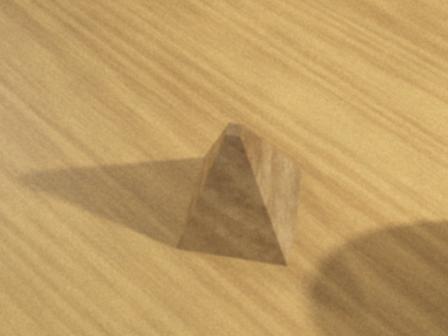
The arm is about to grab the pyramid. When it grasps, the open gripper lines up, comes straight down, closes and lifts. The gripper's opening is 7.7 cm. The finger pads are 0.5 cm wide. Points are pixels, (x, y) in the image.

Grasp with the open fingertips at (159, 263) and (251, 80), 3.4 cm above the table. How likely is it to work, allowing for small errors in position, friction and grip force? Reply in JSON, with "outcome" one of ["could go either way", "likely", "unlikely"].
{"outcome": "could go either way"}
